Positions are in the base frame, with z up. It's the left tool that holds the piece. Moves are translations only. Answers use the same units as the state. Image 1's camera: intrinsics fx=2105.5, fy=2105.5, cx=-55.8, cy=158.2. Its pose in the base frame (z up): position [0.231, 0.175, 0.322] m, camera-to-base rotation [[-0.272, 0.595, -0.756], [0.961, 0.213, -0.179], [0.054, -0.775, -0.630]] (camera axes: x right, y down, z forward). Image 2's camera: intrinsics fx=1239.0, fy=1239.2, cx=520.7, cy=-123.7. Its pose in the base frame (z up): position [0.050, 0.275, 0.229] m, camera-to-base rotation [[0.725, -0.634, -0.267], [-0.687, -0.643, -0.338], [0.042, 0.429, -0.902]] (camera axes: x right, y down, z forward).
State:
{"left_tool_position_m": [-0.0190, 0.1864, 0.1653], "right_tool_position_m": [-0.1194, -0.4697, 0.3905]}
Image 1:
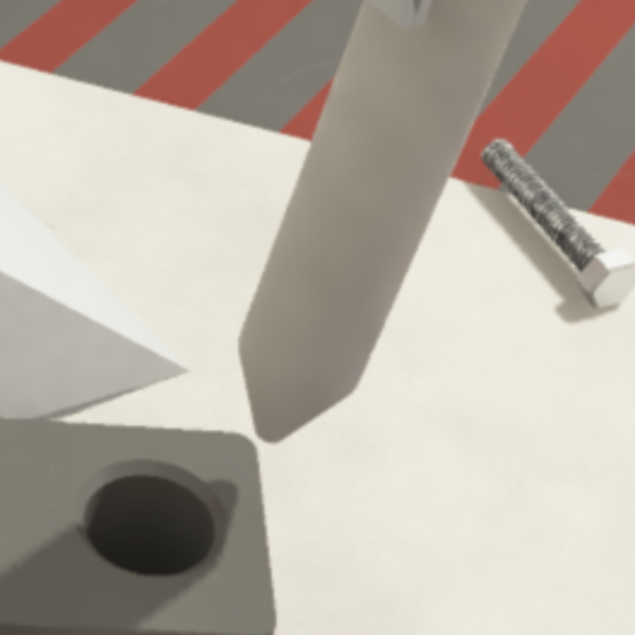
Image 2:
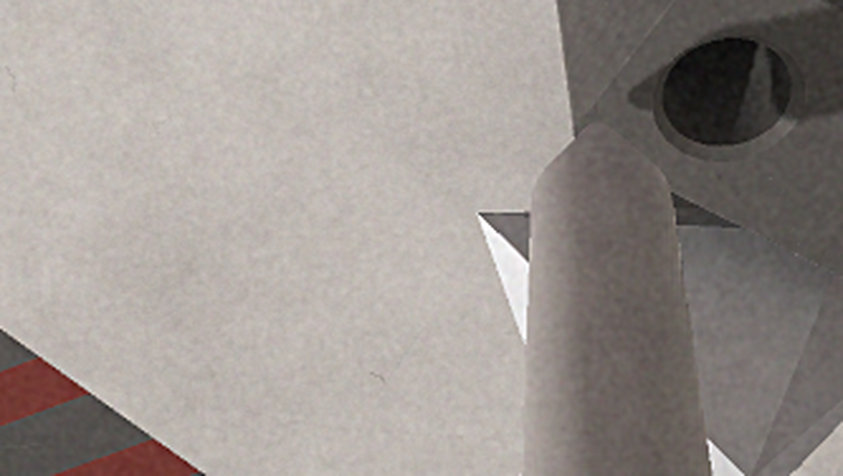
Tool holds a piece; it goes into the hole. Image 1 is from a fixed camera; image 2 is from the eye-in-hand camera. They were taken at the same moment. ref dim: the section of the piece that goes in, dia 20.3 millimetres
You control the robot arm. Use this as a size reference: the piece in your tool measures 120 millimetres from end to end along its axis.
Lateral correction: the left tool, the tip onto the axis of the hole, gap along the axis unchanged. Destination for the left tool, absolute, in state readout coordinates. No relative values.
[-0.0028, 0.1707, 0.1653]
